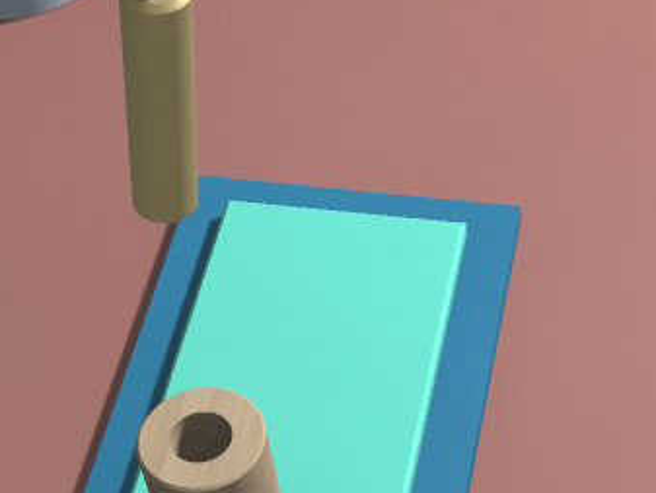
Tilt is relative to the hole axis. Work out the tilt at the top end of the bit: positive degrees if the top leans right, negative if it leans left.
+8°

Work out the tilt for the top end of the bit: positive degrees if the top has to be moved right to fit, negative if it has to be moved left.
-8°

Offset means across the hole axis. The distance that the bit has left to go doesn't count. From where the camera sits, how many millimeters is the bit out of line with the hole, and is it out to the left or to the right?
2.8 mm, to the right

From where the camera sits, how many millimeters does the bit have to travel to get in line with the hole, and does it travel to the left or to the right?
2.8 mm, to the left

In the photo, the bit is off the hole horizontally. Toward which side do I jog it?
The left side
